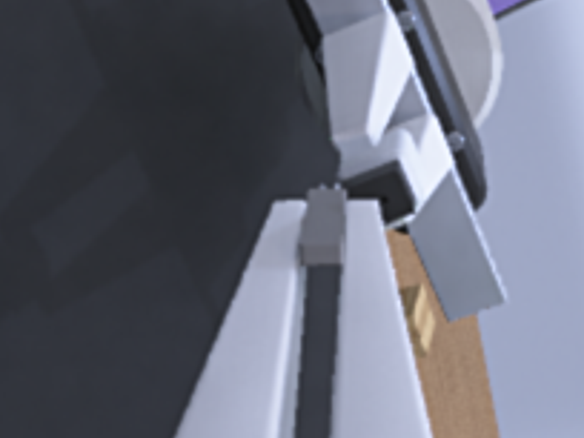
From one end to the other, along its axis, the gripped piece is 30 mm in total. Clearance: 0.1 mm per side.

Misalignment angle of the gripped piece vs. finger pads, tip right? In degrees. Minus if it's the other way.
-3
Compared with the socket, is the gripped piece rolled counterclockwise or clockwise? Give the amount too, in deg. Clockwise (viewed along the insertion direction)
Hard to tell from this view: somewhere between 38° clockwise and 1° clockwise. A closer look or another angle would help.
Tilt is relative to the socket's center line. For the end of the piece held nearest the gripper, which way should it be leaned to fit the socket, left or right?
left
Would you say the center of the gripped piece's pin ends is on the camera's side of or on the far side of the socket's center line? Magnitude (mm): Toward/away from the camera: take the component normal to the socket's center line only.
3.1 mm to the camera's side
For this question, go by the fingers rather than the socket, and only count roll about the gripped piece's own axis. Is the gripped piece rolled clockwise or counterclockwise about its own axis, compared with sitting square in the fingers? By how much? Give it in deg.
Unclear from this view: somewhere between 25° clockwise and 11° counterclockwise. I'd look again from closer, or from another side.
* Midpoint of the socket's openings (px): (377, 202)
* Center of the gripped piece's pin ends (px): (329, 187)
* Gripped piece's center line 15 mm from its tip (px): (325, 218)
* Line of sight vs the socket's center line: 20°
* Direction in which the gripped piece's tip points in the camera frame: [-0.05, -0.42, 0.91]
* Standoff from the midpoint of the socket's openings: 8.0 mm
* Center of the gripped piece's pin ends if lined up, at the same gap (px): (374, 217)
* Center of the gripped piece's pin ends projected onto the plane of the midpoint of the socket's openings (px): (334, 173)
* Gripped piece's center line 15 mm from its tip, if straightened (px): (318, 217)
